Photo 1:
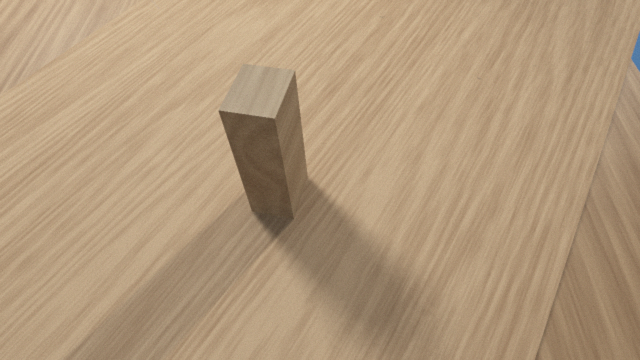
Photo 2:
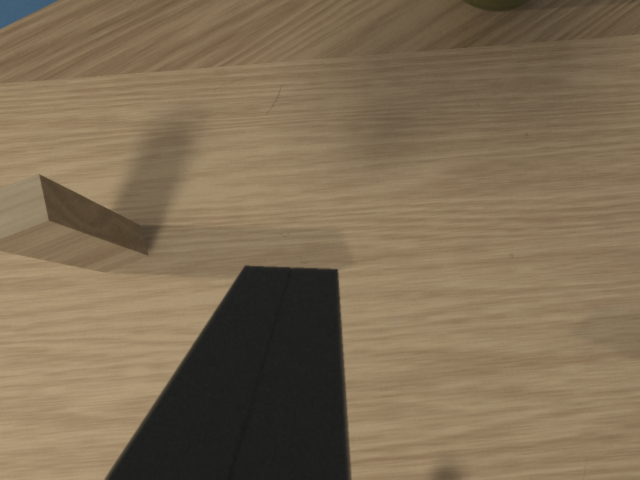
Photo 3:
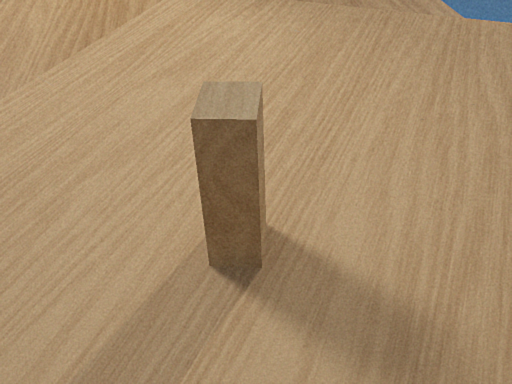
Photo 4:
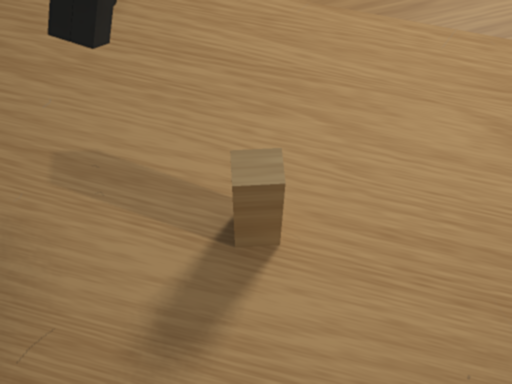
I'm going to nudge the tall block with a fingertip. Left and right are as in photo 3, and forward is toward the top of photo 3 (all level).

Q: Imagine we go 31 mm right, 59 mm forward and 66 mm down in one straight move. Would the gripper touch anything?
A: No
